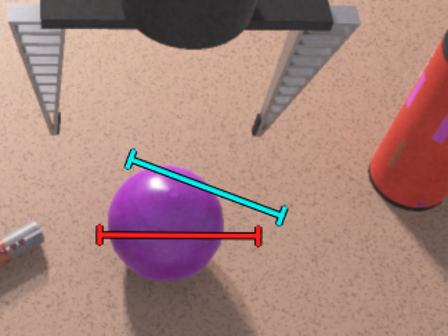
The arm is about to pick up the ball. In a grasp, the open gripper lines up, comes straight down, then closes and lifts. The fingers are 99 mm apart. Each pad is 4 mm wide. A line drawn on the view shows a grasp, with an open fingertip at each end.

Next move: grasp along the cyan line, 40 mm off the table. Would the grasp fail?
Yes
